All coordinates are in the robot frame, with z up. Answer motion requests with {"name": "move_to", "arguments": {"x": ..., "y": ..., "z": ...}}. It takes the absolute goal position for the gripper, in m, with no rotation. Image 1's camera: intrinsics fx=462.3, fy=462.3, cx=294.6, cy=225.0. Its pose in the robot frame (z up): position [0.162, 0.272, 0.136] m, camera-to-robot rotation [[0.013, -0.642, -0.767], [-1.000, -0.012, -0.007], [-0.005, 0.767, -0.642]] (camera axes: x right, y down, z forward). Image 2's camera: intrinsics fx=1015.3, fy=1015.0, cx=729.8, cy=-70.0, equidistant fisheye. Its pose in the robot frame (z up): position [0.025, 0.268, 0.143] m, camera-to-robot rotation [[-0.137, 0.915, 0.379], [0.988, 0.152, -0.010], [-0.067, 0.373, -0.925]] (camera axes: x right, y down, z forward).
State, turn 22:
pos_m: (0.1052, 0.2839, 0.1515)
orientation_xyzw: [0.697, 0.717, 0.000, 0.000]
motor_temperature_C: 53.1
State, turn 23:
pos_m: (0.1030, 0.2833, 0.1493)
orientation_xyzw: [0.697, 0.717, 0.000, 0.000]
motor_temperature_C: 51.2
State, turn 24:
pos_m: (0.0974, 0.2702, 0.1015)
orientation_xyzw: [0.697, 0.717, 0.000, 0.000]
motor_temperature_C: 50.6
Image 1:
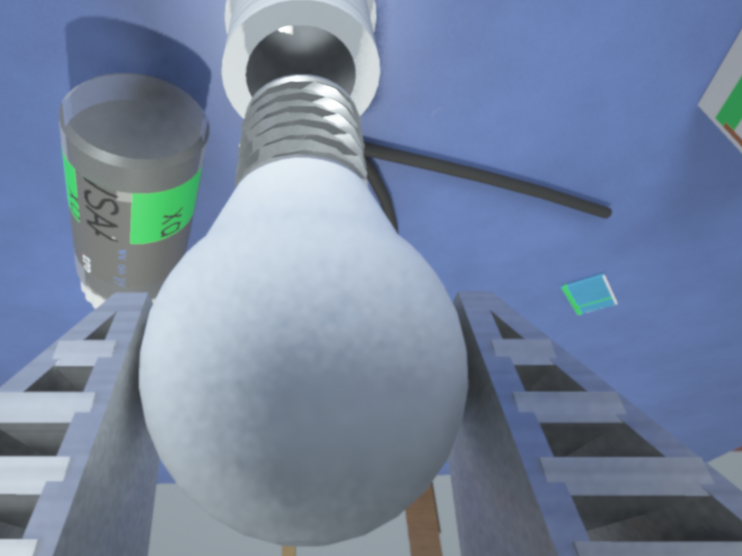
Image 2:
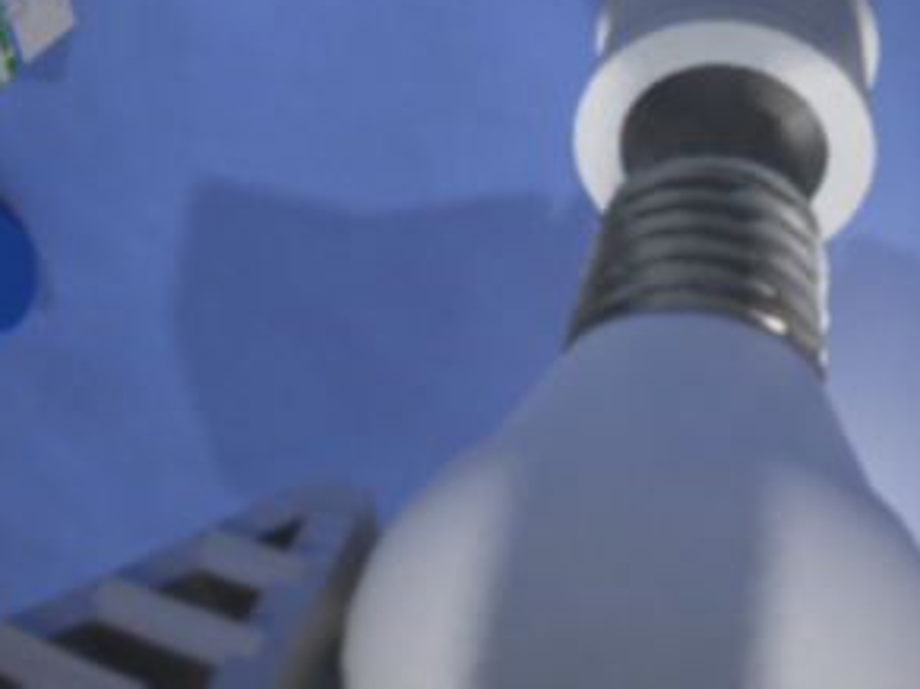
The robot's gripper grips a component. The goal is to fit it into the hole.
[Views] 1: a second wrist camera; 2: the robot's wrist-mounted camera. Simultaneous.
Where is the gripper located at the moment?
(0.0974, 0.2702, 0.1015)

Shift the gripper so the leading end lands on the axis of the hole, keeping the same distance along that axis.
{"name": "move_to", "arguments": {"x": 0.0975, "y": 0.2703, "z": 0.1015}}

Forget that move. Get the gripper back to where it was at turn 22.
{"name": "move_to", "arguments": {"x": 0.1052, "y": 0.2839, "z": 0.1515}}
